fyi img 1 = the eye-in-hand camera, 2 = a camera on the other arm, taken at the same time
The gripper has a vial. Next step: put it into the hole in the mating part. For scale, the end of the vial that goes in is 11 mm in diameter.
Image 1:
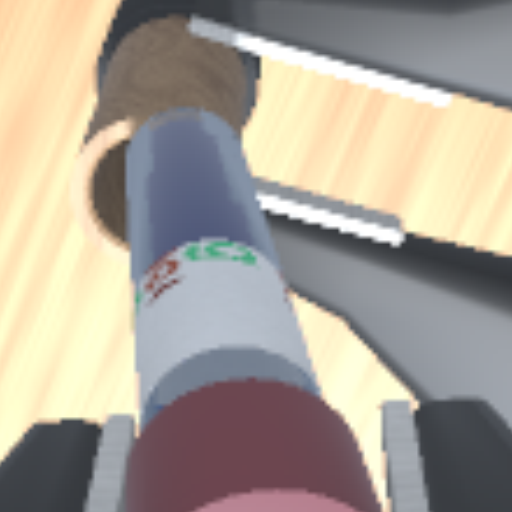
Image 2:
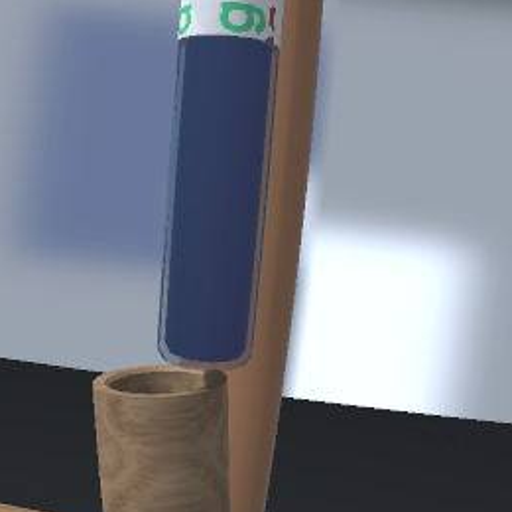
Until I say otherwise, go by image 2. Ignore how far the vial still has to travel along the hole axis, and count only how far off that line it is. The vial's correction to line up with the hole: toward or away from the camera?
Away
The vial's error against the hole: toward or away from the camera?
Toward
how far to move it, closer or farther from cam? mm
farther, 2 mm
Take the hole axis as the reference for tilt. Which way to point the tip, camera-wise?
Toward the camera.
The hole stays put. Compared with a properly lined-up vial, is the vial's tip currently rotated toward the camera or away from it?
The tip is rotated 5° away from the camera.
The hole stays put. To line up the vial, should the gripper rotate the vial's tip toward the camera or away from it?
Rotate the tip 5° toward the camera.
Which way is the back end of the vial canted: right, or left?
It's canted right.
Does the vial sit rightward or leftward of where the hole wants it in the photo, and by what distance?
Rightward, 5 mm
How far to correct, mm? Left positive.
5 mm
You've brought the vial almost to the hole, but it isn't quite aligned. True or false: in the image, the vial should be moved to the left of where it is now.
True
